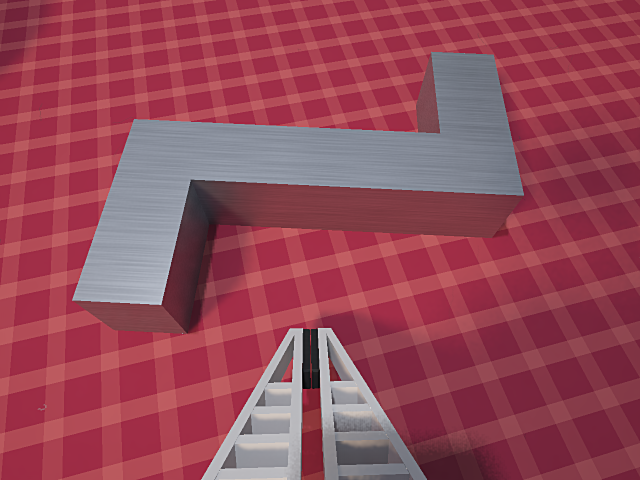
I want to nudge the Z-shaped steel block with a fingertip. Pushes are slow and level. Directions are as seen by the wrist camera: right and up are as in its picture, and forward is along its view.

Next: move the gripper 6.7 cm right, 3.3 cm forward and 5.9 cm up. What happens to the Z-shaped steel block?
It slides, and turns counterclockwise by about 15° (seen from above).

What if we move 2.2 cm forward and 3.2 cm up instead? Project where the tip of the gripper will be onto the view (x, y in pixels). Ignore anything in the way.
[311, 230]

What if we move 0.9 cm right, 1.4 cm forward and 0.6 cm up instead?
[340, 309]
